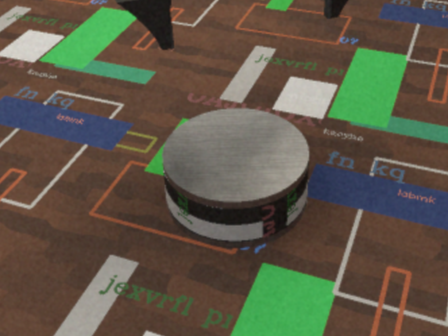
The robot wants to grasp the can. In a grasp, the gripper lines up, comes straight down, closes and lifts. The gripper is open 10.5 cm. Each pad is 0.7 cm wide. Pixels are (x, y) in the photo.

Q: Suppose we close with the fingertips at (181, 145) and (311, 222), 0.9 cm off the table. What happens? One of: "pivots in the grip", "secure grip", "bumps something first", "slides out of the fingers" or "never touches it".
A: secure grip
